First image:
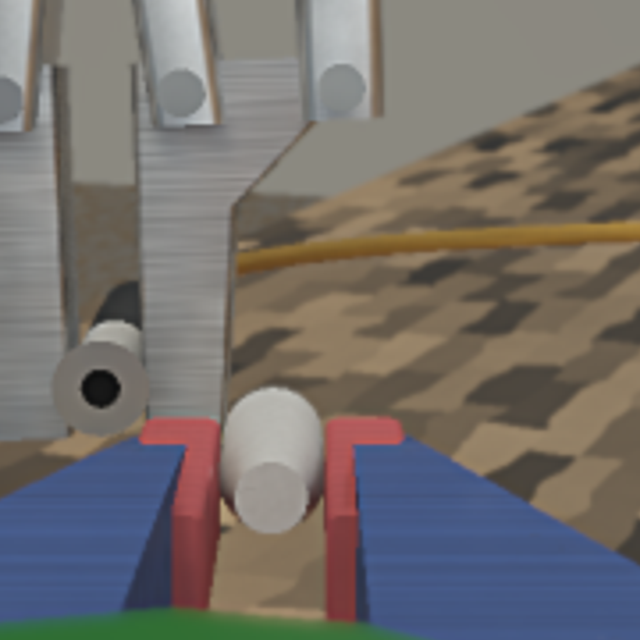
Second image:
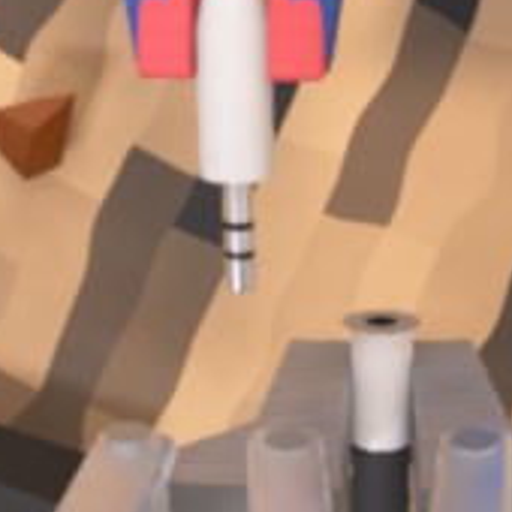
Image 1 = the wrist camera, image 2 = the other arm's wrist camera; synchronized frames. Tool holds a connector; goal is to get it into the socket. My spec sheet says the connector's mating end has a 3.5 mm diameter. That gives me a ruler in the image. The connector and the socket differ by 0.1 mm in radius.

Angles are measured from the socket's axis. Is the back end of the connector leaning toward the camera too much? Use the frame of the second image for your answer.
Yes

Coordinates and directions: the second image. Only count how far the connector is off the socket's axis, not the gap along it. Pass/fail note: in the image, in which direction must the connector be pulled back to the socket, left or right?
Right

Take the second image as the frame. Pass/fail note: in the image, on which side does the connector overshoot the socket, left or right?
Left

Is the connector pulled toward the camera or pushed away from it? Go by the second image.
pushed
